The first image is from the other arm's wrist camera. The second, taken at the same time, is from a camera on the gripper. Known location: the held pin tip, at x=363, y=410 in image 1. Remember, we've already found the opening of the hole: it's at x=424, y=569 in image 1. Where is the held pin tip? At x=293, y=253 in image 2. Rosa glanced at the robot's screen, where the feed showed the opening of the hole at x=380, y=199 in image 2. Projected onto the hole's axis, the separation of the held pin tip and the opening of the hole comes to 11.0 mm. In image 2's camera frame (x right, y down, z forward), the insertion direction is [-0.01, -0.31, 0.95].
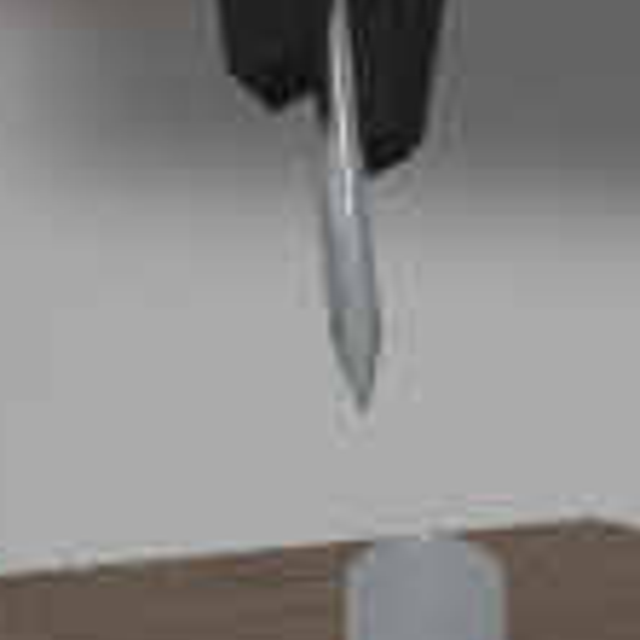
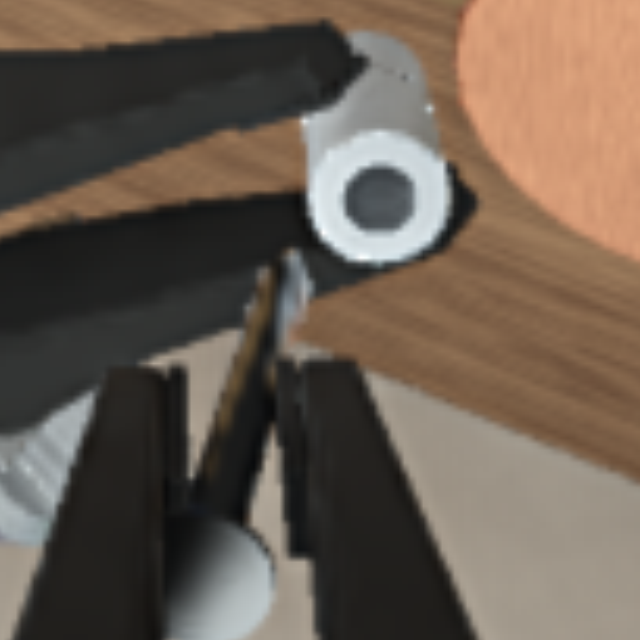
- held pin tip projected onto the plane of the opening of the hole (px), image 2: x=291, y=204
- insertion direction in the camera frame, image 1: [0.04, 0.87, -0.50]
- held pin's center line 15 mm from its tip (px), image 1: x=347, y=245
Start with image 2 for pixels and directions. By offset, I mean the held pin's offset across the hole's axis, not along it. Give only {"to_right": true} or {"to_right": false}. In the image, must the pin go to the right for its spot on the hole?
{"to_right": true}
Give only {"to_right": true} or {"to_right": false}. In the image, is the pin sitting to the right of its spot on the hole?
{"to_right": false}
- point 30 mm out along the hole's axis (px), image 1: x=414, y=258
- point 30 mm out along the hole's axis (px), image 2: x=400, y=345
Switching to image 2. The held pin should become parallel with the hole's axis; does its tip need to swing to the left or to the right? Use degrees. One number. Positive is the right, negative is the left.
-7
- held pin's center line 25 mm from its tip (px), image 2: x=253, y=389
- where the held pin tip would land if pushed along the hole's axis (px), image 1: x=365, y=535
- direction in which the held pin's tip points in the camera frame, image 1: [0.11, 0.91, -0.40]
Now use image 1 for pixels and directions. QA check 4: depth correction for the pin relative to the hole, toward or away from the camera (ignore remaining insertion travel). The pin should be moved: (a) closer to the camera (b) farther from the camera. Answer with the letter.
b
